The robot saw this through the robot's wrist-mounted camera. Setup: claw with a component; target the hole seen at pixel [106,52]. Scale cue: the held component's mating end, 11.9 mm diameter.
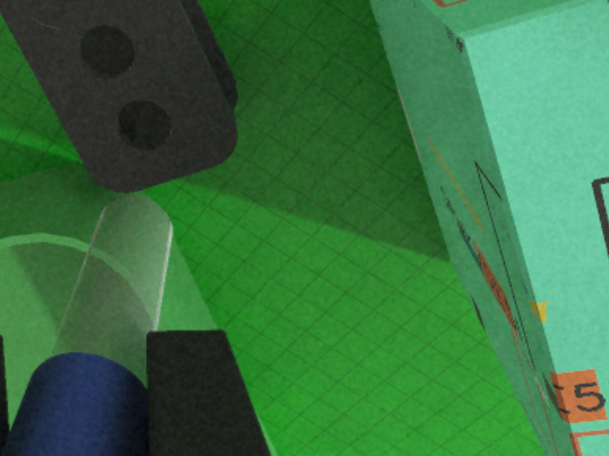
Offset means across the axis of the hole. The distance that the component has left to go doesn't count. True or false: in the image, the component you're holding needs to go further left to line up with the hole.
True
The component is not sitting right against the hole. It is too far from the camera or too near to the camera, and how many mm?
Too far from the camera, by 8.8 mm.
